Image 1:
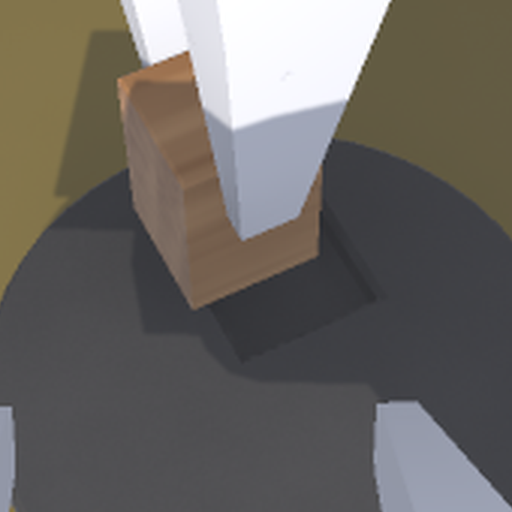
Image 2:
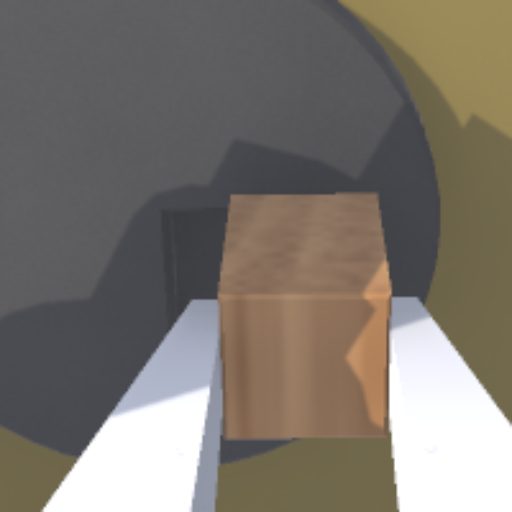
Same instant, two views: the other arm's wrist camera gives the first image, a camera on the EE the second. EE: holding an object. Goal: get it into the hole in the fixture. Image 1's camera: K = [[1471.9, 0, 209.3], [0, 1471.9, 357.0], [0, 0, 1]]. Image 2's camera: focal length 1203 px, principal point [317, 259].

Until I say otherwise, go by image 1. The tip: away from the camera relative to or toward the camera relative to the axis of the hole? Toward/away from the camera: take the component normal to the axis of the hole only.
Away
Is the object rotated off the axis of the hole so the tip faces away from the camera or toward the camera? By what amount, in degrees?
0 deg
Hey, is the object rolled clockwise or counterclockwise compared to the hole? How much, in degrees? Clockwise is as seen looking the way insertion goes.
0 deg
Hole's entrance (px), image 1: [277, 268]
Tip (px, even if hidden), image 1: [224, 233]
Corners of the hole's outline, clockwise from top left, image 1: [180, 241], [308, 187], [378, 295], [245, 354]
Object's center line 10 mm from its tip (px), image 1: [223, 199]
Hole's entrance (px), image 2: [247, 283]
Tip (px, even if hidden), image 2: [304, 258]
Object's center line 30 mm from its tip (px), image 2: [305, 352]
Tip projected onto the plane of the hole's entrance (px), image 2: [304, 254]
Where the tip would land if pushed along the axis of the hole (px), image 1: [224, 238]
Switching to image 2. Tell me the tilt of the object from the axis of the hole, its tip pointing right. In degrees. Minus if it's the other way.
0
